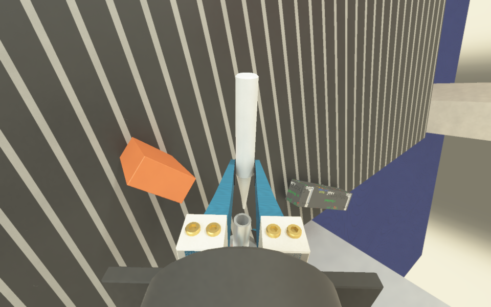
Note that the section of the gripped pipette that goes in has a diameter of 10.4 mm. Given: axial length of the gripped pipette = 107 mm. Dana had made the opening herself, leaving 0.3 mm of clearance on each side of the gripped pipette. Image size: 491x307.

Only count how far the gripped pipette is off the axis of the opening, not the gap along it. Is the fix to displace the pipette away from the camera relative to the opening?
No
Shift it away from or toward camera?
Toward
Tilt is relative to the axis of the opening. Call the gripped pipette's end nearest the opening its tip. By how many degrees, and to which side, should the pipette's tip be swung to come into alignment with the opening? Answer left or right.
2 degrees, left
